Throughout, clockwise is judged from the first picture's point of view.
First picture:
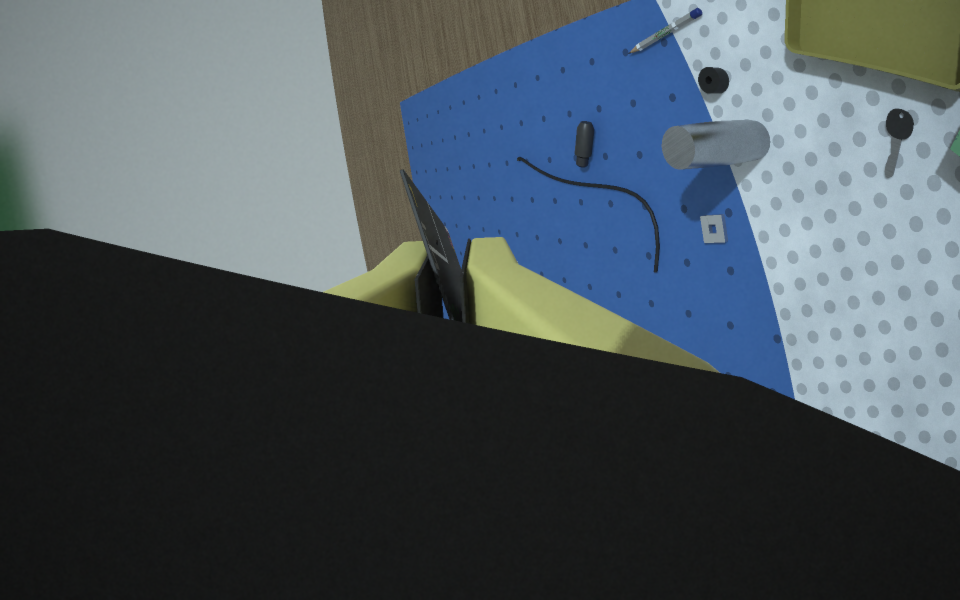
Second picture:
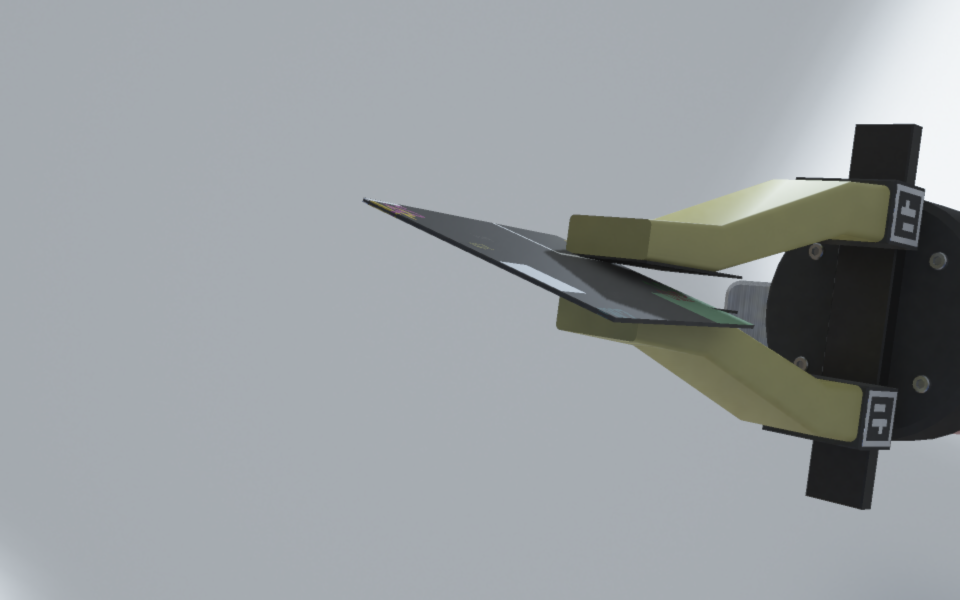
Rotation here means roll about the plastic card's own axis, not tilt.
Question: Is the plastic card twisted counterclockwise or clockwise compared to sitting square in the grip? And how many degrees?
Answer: 17° counterclockwise
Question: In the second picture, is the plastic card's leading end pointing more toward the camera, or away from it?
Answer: Toward
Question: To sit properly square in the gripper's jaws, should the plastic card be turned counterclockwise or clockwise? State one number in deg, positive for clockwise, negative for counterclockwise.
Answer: +17
